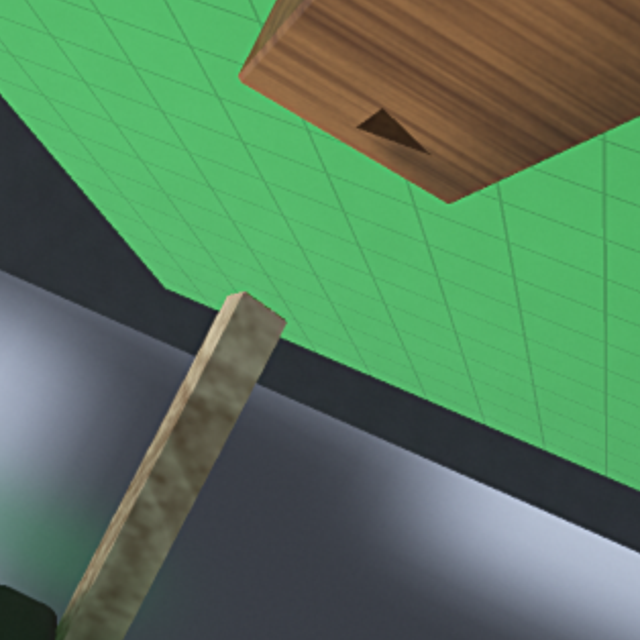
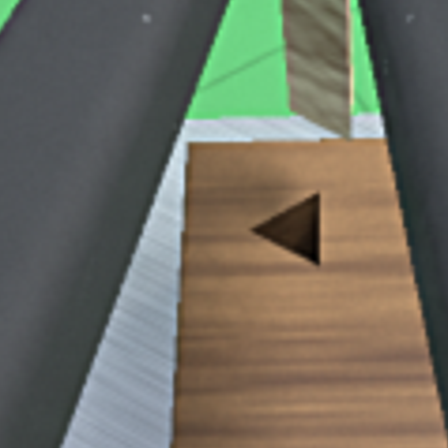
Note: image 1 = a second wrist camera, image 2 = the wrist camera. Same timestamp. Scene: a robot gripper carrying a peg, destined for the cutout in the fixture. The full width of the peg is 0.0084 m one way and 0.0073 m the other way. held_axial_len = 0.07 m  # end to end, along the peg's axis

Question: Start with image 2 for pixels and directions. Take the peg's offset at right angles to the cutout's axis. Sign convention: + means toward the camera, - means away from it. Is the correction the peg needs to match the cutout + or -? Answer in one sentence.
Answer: The correction is +.
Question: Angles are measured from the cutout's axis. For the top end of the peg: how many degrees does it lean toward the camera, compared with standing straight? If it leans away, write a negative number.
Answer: -2.4°
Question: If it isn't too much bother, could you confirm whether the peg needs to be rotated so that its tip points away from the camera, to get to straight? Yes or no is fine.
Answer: Yes
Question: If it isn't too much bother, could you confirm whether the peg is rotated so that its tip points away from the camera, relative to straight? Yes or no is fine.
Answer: No
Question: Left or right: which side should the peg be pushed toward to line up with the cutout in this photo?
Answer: left
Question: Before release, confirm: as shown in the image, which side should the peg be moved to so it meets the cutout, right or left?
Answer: Left
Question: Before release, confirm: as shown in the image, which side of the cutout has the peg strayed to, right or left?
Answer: Right
